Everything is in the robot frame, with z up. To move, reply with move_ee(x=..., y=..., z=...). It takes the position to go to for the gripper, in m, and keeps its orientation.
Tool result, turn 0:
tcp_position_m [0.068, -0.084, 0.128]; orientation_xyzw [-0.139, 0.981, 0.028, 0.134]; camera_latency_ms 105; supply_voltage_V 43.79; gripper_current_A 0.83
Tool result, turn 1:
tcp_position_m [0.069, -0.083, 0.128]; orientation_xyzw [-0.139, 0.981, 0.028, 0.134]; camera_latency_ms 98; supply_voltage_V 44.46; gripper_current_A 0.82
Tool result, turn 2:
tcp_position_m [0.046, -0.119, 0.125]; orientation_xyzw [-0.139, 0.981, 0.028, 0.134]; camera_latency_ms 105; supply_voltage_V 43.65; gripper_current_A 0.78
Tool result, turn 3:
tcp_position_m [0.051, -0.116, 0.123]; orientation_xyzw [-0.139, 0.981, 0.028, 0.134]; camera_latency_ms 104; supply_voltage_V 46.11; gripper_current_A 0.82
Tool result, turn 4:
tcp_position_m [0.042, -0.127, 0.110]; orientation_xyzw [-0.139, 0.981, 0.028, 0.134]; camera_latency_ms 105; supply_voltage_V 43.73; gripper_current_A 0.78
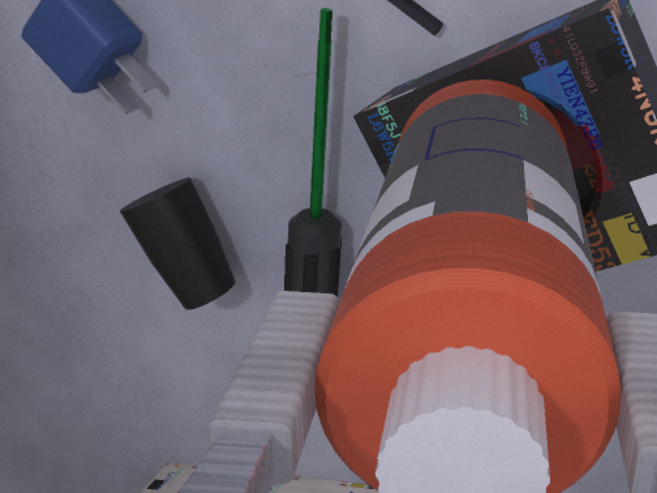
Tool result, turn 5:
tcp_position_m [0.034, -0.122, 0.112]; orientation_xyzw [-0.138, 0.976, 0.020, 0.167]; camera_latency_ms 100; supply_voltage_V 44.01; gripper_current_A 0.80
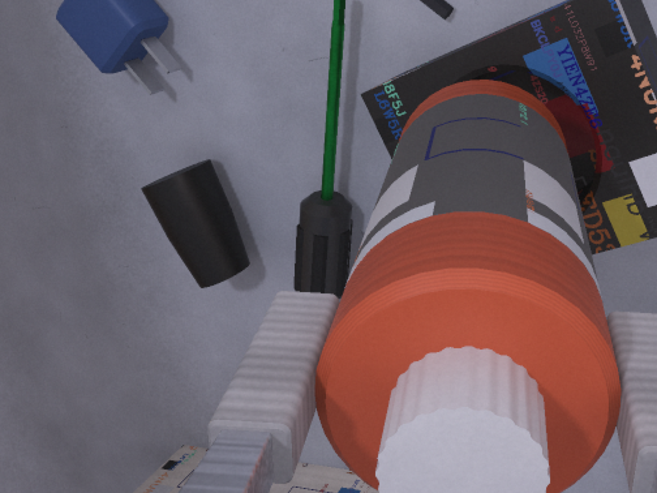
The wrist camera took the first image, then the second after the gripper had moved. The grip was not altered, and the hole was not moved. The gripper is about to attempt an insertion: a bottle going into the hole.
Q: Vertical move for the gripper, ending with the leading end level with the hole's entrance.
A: move_ee(x=0.034, y=-0.122, z=0.101)
